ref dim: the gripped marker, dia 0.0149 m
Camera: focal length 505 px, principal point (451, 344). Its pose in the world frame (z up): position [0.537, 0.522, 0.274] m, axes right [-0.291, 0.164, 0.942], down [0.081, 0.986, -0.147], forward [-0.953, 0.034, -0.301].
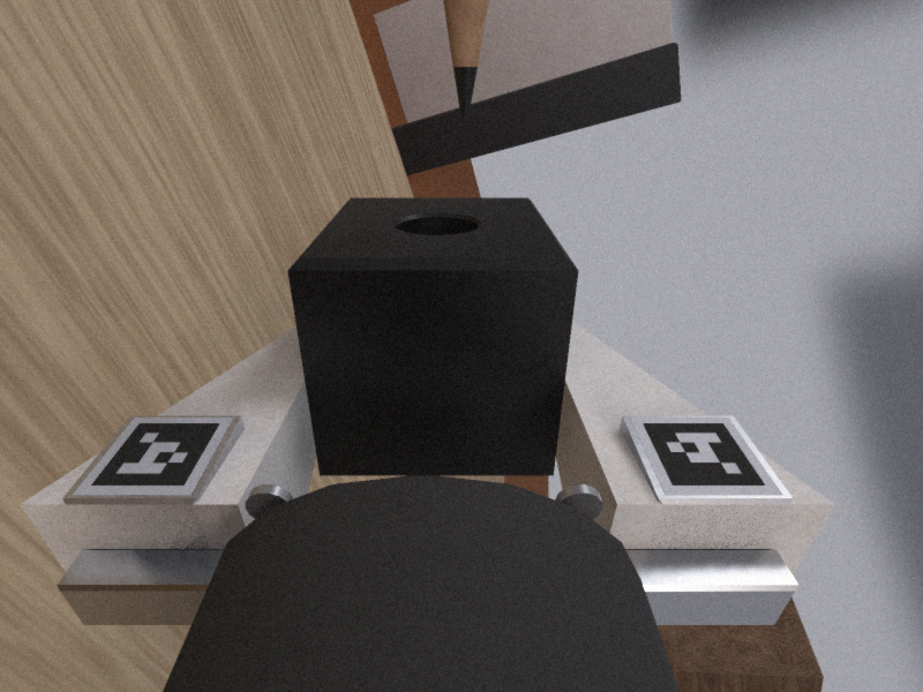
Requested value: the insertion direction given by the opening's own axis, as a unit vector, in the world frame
[-0.37, 0.89, -0.27]
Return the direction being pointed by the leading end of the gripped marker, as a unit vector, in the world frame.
[-0.37, 0.89, -0.27]
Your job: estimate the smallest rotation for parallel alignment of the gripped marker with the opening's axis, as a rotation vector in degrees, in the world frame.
[0, 0, 0]
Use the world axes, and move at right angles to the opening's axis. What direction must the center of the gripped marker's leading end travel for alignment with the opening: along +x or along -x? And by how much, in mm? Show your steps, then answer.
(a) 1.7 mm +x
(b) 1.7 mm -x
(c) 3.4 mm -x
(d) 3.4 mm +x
Move right ≈ -5.4 mm, along [-0.29, 0.16, 0.94]
Move farther from the camera ≈ -0.2 mm, along [-0.88, -0.43, -0.20]
x: -5.4 × -0.29 + -0.2 × -0.88 = 1.7 mm
=> a
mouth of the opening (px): (437, 223)
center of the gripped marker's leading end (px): (464, 116)
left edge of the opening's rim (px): (396, 223)
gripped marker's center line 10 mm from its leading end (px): (465, 55)
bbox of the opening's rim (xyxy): [396, 213, 478, 234]
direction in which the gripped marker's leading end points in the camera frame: [0.00, 0.88, 0.47]
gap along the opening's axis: 20.1 mm
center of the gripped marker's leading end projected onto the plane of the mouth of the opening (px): (463, 222)
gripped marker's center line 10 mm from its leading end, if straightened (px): (465, 55)
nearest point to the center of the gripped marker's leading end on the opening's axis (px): (436, 116)
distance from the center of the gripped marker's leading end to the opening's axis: 5.4 mm
